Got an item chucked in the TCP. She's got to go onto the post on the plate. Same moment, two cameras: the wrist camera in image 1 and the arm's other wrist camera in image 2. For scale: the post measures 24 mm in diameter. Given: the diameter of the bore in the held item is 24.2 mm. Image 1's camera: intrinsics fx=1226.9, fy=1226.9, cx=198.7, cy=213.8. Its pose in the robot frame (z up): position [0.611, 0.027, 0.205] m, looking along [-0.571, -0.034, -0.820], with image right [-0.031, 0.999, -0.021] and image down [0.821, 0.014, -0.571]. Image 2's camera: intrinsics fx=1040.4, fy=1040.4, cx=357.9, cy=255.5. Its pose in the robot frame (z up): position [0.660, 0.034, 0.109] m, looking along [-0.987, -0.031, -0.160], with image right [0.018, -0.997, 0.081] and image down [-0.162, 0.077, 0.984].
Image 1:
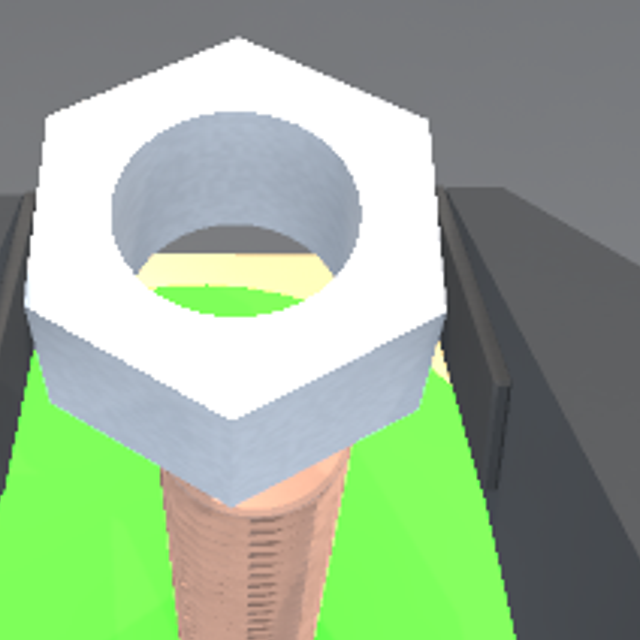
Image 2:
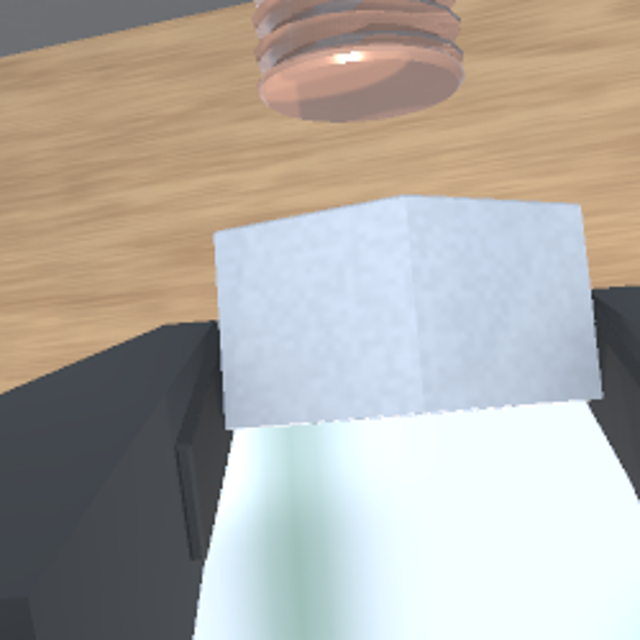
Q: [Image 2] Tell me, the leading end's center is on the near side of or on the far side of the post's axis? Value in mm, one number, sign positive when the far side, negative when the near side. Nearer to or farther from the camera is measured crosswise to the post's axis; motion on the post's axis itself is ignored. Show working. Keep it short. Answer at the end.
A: Image 2: leading end at (392, 236), post at (362, 93)
Image 1: leading end at (234, 315), post at (253, 420)
Let g be the gap along the axis, d the offset away from image 2's camera, and s the offset to the right in image 2
s ≈ 2.0 mm
In image 2 it looks 16.4 mm out along the axis: 0.95 g + 0.31 d = 16.4
In image 1 it looks 11.3 mm out along the axis: 0.43 g + 0.9 d - 0.08 s = 11.3
Solving: g = 15.5 mm, d = 5.3 mm
Final answer: 5.3
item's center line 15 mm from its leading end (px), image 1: (235, 239)
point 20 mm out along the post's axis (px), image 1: (256, 337)
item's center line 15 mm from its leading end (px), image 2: (404, 366)
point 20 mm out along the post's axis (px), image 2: (377, 269)
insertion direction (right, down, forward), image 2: [-0.08, -0.98, 0.16]
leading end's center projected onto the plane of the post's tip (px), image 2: (381, 106)
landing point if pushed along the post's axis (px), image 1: (234, 380)
